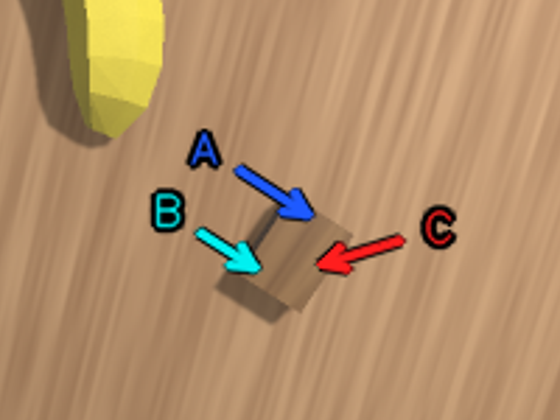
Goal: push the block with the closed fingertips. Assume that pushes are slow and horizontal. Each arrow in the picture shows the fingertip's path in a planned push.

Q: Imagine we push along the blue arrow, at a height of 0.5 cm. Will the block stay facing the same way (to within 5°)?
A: No.

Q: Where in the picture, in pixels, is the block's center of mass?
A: [293, 252]

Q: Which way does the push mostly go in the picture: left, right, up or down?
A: right

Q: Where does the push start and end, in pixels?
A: From [239, 170] to [307, 214]
